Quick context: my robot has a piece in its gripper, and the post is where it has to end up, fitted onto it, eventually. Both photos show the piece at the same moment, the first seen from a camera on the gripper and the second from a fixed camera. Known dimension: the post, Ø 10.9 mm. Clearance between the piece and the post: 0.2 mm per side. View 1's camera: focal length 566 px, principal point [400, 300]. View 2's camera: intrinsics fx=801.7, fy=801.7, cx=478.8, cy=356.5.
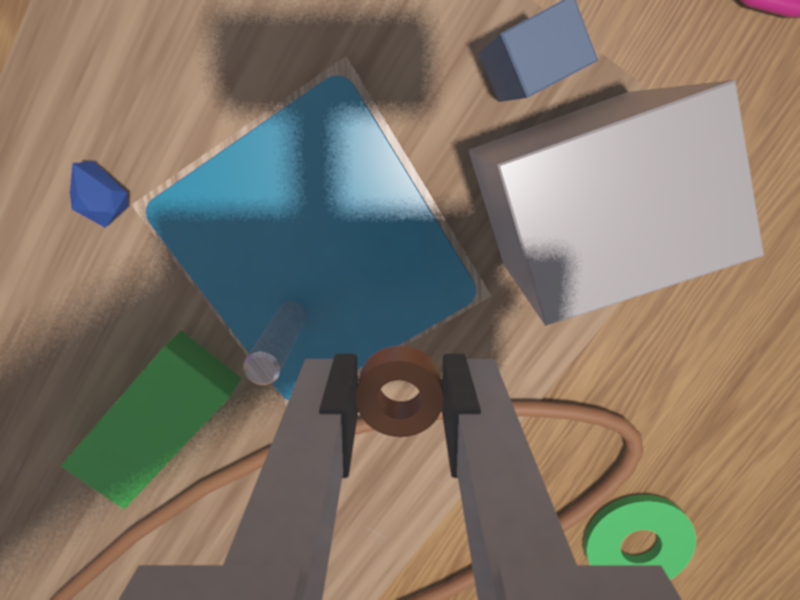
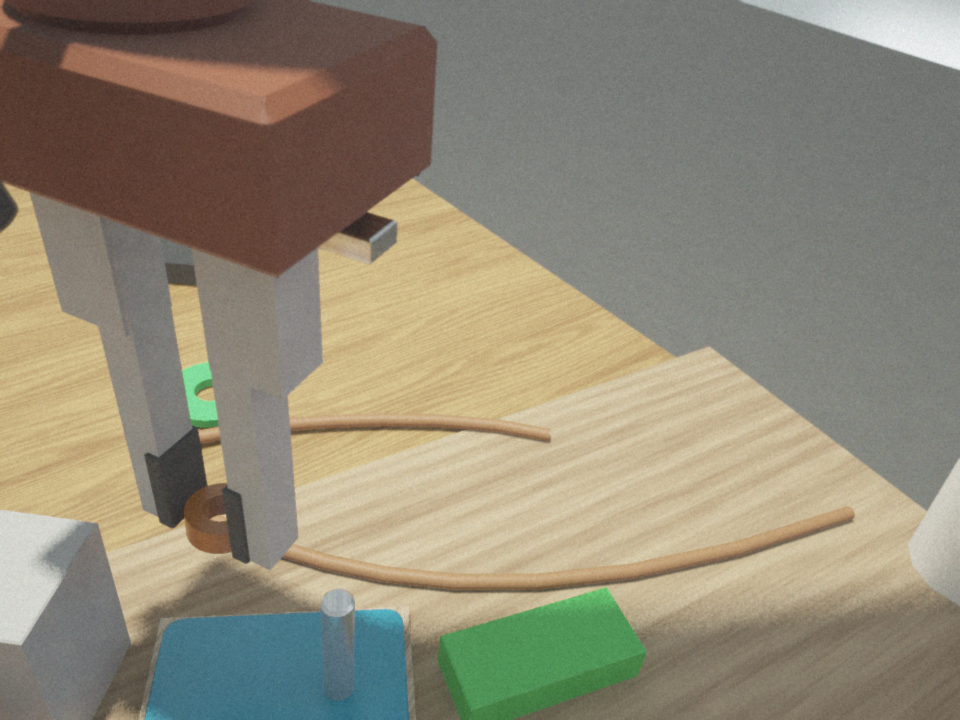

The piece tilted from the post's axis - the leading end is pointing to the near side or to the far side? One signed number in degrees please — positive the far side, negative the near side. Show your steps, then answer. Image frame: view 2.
If it were straight, the piece would be seen about 42° from end-on
It's seen about 43° from end-on
Its rear end leans 43 - 42 = 1° to the far side, so its leading end points to the near side
So: -1
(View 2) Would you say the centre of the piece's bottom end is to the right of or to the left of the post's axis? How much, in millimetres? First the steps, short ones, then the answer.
Leading end at [222, 527], post at [337, 600]
Gap along the axis ≈ 13.9 mm
Pushed straight on, it lands at [226, 555]
Its miss has a component of 107.1 px left
Scale that way ≈ 3.16 px/mm
Offset = 107.1 / 3.16 = 33.9 mm
So: left, 33.9 mm
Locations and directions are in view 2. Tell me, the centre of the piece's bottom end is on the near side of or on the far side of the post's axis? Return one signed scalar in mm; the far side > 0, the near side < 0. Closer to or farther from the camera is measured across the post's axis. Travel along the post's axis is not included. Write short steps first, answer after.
View 2: leading end at [222, 527], post at [337, 600]
View 1: leading end at [400, 382], post at [260, 370]
Let g be the gap along the axis, d the offset away from view 2's camera, and s the offset to the right in view 2
s ≈ -33.9 mm
In view 2 it looks 24.9 mm out along the axis: 0.59 g + 0.8 d + 0.08 s = 24.9
In view 1 it looks 34.4 mm across the axis (right is positive): 0.94 d - 0.34 s = 34.4
Solving: g = 13.8 mm, d = 24.3 mm
So: 24.3
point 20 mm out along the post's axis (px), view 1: [242, 402]
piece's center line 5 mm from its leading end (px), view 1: [399, 392]
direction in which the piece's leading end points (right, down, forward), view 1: [0.03, -0.36, 0.93]
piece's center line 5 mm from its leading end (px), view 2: [222, 516]
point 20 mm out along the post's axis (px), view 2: [336, 560]
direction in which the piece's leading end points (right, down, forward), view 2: [-0.14, 0.81, 0.56]
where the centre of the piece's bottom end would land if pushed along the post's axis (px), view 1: [400, 361]
